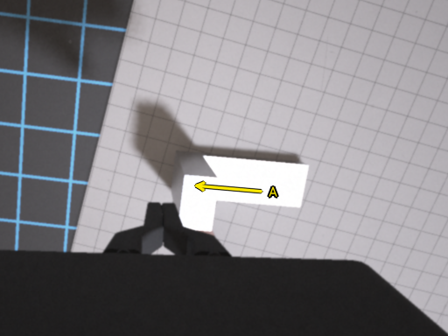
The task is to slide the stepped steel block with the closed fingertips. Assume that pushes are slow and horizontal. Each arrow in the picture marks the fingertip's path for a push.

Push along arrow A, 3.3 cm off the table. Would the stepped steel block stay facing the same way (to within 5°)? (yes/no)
yes
